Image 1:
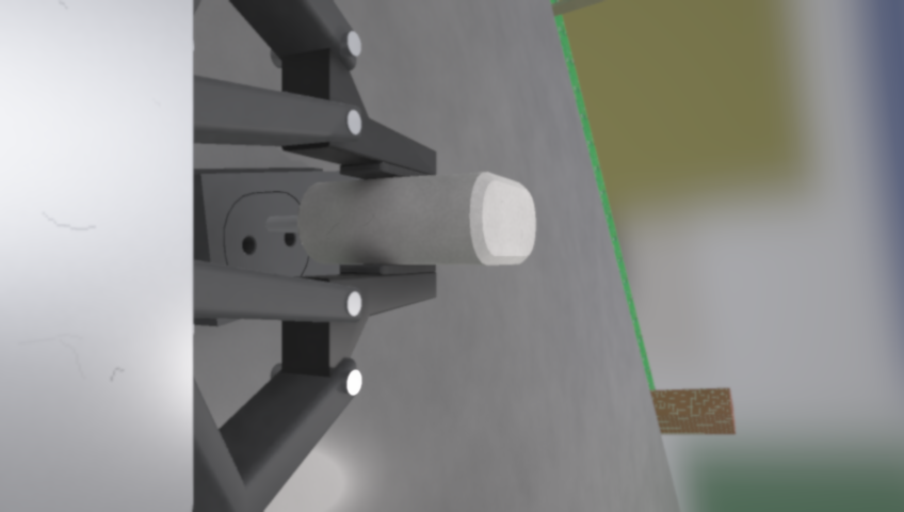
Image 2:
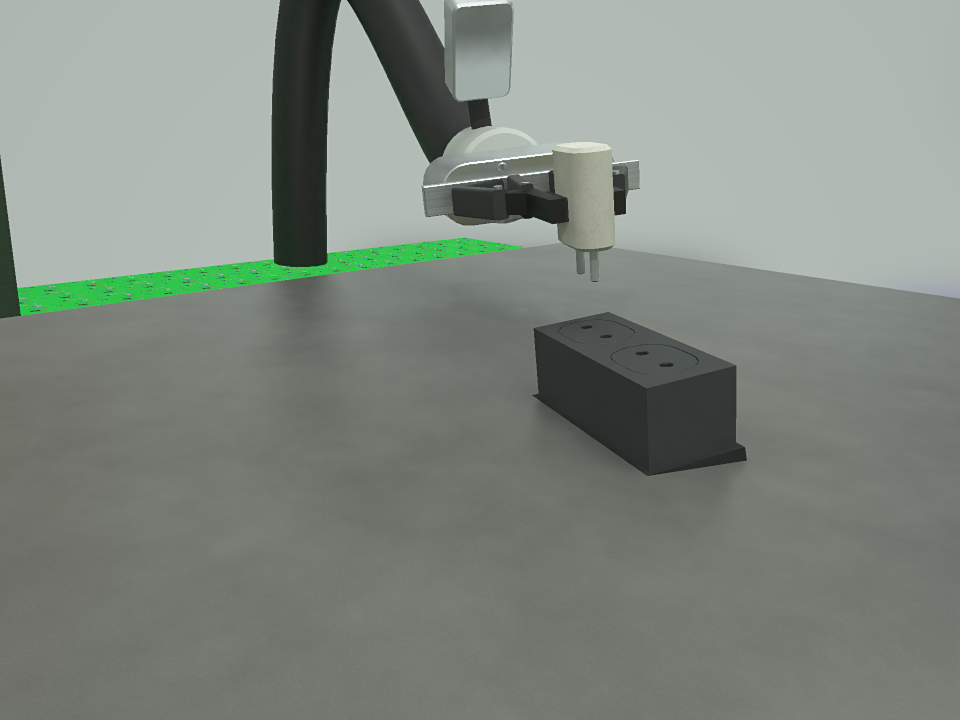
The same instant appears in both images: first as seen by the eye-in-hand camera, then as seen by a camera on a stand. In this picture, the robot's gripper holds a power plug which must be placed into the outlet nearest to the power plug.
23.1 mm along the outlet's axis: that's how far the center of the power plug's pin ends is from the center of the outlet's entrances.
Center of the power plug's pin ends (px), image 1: x=294, y=226
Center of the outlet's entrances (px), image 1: x=270, y=241
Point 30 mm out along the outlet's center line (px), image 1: x=349, y=240
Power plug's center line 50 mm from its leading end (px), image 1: x=457, y=222
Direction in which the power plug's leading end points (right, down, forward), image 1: [-0.91, 0.00, 0.43]
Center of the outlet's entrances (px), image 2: x=595, y=331
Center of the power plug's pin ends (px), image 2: x=588, y=277
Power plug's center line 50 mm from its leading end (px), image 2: x=582, y=175
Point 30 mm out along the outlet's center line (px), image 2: x=592, y=271
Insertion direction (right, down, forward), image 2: [0.09, 0.94, 0.32]
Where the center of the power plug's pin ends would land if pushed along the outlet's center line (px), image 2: x=590, y=321
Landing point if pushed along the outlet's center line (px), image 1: x=231, y=227
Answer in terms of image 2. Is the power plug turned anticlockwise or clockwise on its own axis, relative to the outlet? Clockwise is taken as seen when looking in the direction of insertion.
Clockwise
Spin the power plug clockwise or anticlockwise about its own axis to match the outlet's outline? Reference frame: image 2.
Anticlockwise
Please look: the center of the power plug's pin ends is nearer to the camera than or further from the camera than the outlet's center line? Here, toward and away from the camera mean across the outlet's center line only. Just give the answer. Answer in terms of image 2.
Further
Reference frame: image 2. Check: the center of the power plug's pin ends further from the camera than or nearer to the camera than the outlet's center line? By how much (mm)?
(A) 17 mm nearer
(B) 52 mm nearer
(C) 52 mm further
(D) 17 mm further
D
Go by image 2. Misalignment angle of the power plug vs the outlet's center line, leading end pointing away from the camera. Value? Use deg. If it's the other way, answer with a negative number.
0
